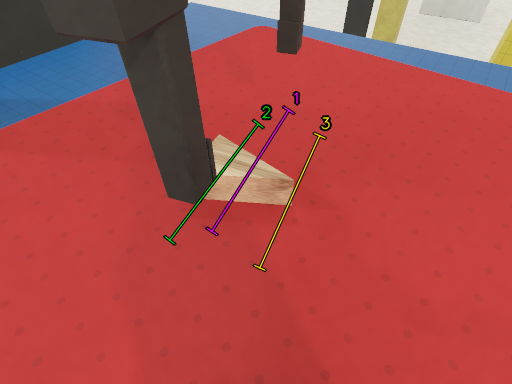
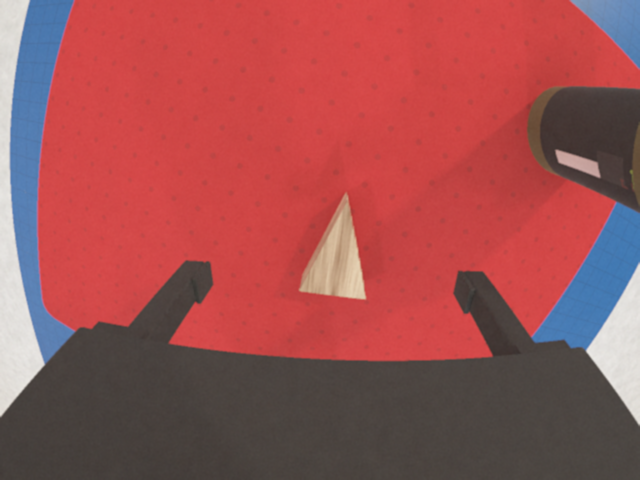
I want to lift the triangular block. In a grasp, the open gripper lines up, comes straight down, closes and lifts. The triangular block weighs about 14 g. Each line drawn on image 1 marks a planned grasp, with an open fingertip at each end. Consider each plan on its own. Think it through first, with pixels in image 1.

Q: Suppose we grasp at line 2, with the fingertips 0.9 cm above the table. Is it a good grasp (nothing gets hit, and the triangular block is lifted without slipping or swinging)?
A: Open fingertips: [169, 240] and [258, 124]
Way in: clear.
The fingers overlap it by 1.2 cm from their tips.
Width at the pads: 3.4 cm
Once gripped, the pads press on it about 20° from head-on.
Weight: about 14 g
Center of mass: [232, 174], 0.8 cm horizontally from the middle of where it's gripped
The pads can hold that.
Answer: Yes.

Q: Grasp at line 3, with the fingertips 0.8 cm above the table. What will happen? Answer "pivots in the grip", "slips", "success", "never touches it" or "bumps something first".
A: Open fingertips: [259, 267] and [319, 135]
Way in: clear.
The fingers overlap it by 1.2 cm from their tips.
Width at the pads: 0.2 cm
Once gripped, the pads press on it about 20° from head-on.
Weight: about 14 g
Center of mass: [232, 174], 3.5 cm horizontally from the middle of where it's gripped
The pads can hold that.
Answer: success
